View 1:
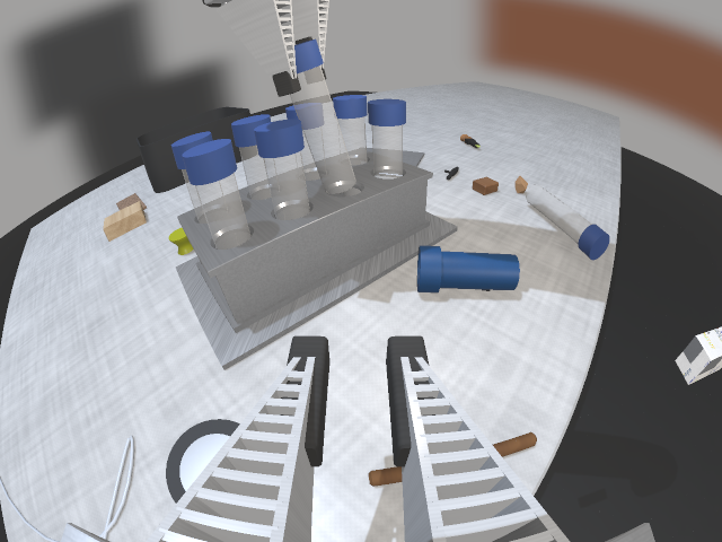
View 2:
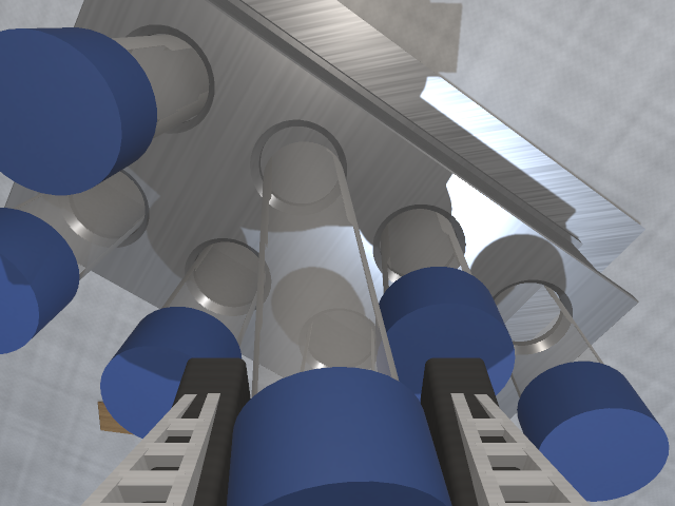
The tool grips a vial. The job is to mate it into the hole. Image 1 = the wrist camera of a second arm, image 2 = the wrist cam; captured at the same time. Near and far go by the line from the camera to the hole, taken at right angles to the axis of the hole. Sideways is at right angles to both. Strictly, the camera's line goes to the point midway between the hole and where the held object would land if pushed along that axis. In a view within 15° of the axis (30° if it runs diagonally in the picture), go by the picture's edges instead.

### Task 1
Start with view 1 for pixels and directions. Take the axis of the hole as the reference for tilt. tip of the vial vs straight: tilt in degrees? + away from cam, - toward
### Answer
+5°

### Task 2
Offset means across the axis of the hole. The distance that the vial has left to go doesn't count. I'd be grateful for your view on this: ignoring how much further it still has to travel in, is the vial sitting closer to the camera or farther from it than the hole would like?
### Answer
closer

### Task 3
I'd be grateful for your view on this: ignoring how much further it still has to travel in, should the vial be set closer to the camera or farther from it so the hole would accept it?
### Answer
farther

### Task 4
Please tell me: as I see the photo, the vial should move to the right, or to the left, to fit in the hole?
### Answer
To the right

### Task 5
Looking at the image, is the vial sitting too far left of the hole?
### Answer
Yes

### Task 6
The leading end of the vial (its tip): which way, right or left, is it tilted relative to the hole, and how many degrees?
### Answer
Right, 11°

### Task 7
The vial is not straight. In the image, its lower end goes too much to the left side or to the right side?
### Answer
right
